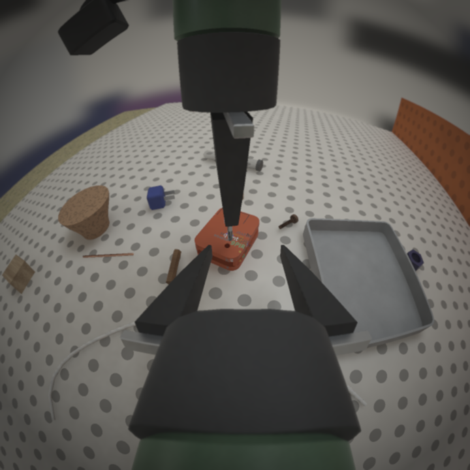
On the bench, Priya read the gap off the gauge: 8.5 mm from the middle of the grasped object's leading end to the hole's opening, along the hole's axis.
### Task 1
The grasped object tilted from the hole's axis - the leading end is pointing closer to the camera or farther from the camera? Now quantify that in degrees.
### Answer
Closer, 3 degrees
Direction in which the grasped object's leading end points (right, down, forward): [0.01, 0.73, 0.69]
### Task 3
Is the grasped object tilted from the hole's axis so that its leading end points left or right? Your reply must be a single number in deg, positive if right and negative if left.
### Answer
0
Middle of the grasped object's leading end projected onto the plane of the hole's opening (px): (230, 245)
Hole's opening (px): (227, 245)
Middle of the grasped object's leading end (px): (230, 239)
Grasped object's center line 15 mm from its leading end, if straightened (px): (229, 228)
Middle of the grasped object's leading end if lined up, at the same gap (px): (226, 239)
